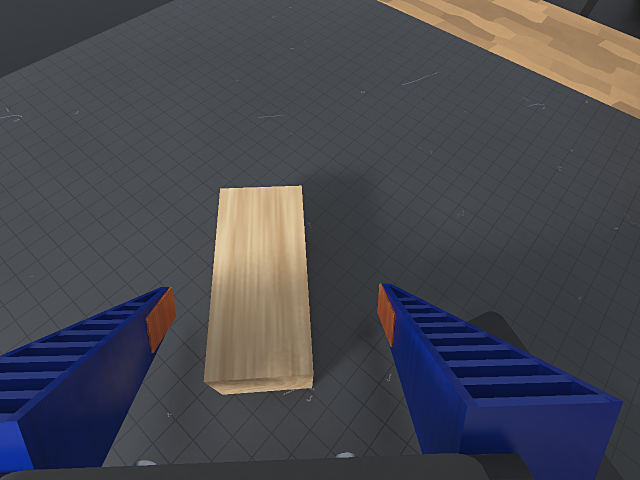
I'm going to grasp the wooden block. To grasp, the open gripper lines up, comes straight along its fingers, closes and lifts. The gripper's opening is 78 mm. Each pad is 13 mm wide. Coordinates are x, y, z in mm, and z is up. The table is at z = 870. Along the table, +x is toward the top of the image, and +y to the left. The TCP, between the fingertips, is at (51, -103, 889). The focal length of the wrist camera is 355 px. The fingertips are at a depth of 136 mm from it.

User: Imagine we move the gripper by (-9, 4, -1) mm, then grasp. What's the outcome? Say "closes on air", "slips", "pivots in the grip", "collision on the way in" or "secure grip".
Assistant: secure grip

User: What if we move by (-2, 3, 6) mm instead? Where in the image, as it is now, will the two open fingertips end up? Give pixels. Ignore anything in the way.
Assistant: (159, 302) and (373, 298)

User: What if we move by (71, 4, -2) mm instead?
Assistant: (197, 164) and (357, 164)

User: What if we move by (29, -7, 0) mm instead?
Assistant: (206, 236) and (389, 235)

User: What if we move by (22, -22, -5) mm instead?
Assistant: (241, 257) and (423, 255)

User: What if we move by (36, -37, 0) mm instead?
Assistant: (277, 224) and (453, 223)
